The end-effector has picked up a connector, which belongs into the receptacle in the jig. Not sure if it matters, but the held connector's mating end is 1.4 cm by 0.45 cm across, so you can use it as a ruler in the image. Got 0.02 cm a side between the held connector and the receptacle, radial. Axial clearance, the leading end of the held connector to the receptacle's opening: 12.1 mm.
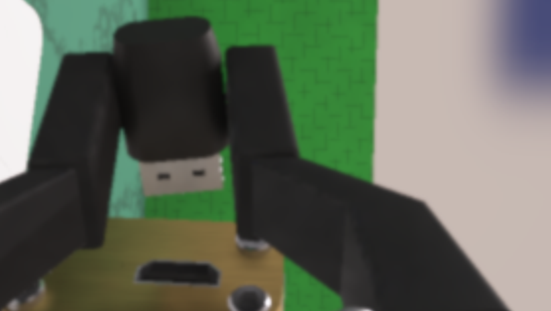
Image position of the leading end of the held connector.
[184, 185]
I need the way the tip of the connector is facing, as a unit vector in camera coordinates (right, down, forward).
[0.08, 0.87, 0.48]
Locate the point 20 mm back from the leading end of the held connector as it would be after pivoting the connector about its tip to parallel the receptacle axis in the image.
[177, 90]
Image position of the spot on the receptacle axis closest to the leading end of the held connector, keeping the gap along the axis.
[174, 220]
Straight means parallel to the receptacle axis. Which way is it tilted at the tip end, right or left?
right
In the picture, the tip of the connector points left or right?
right
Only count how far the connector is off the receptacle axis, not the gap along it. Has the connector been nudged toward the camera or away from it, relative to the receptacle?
Away from it
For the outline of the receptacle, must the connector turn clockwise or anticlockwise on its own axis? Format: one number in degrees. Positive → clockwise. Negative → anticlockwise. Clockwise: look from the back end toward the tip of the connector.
8.0
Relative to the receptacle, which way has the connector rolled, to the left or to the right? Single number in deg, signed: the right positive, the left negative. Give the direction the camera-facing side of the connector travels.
8.0
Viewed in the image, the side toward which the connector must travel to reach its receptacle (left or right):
Left
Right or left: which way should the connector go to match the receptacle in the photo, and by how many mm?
Left, 2.1 mm
